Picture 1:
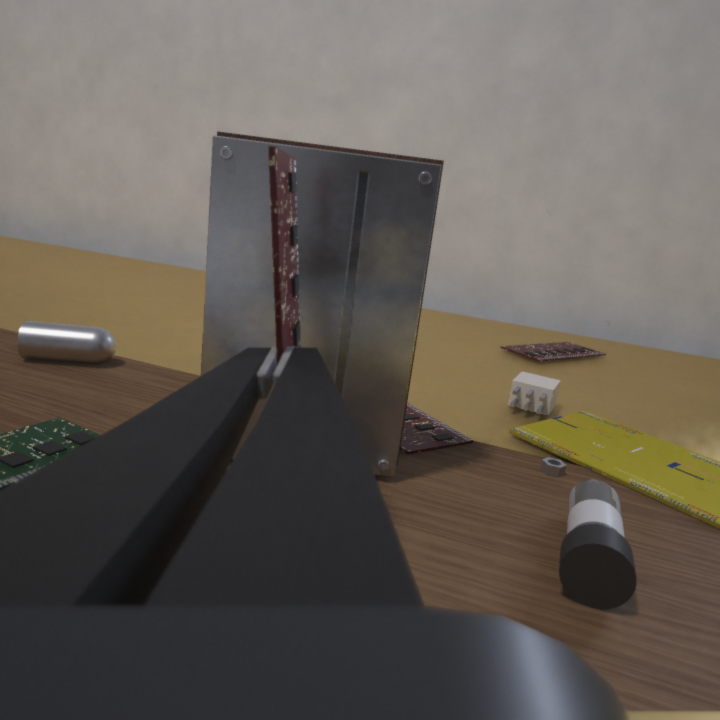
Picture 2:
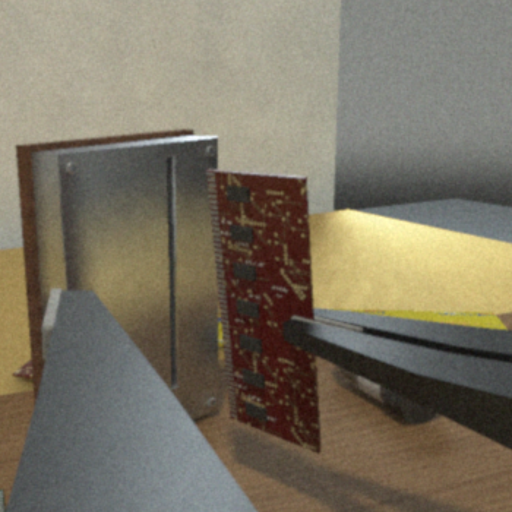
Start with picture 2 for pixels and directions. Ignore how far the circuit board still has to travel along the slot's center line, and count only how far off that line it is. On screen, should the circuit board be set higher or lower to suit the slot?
higher

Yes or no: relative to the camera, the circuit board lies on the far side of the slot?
No

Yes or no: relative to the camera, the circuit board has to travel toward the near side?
No

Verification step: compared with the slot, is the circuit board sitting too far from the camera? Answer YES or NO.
NO

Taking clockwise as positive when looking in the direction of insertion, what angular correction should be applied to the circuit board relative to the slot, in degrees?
6.9°
